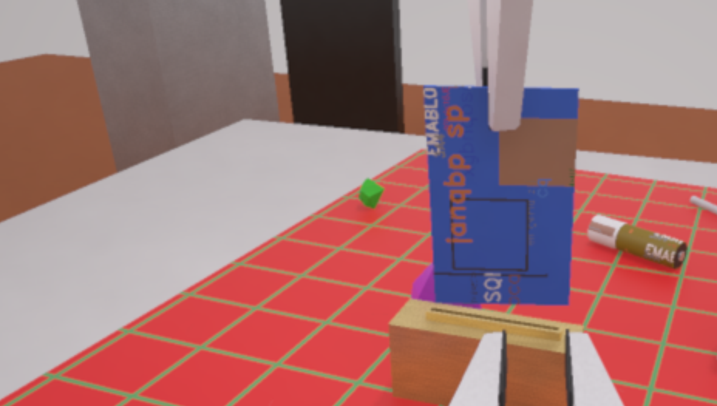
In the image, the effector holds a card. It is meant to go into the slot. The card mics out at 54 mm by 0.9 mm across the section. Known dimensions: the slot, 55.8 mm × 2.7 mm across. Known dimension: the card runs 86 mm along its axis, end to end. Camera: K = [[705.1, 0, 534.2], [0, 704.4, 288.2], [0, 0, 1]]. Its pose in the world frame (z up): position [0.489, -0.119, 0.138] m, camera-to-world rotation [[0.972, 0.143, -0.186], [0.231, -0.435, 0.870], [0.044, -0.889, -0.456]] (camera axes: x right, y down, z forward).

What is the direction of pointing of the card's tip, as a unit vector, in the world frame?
[0.03, 0.01, -1.00]

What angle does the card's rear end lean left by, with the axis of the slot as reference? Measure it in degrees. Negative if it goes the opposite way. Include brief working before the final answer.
Tip at [502, 304]
50 mm back along its center line: [501, 185]
If it were straight, that would be at [505, 185]
The difference has a component of 3.6 px left
At about 2.7 px/mm, that's 3.6 / 2.7 = 1.3 mm
Its rear end leans asin(1.3 / 50) = 1° that way, so its tip points right
Answer: 1

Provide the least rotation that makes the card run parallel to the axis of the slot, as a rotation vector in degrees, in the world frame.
[0, 1, 0]

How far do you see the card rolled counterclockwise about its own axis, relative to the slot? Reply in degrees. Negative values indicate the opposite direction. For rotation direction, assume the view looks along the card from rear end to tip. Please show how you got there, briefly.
Across its tip, its midline runs from [438, 302] to [565, 305]
Matched to the slot, that would run from [442, 296] to [564, 312]
So it's rolled about 13° counterclockwise
Answer: 13

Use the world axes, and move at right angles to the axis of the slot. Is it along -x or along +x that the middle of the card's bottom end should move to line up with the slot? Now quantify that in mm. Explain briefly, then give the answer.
Move right ≈ -3.4 mm, along [0.96, 0.27, 0.00]
Move farther from the camera ≈ 8.1 mm, along [-0.27, 0.96, 0.00]
x: -3.4 × 0.96 + 8.1 × -0.27 = -5.5 mm
Answer: -x, 5.5 mm

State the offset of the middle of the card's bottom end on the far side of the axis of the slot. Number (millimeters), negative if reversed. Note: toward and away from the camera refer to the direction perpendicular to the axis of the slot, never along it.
-8.1

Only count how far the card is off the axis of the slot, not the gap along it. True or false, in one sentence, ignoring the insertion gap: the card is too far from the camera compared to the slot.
False, it is not too far from the camera.

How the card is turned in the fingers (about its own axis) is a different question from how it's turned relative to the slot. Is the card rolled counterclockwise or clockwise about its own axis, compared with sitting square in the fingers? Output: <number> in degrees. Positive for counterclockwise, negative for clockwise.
-25

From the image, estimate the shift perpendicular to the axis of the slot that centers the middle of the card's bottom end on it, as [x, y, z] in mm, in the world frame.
[-5.4, 6.9, 0.0]

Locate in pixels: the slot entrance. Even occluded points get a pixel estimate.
[493, 318]

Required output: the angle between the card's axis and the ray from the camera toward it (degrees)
61°

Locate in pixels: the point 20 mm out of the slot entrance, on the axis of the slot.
[494, 276]

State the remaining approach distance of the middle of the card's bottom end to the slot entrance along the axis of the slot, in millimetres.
11.5 mm

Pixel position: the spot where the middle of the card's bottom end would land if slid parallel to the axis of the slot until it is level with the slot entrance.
[501, 328]

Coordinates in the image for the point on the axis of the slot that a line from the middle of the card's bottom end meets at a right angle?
[494, 294]
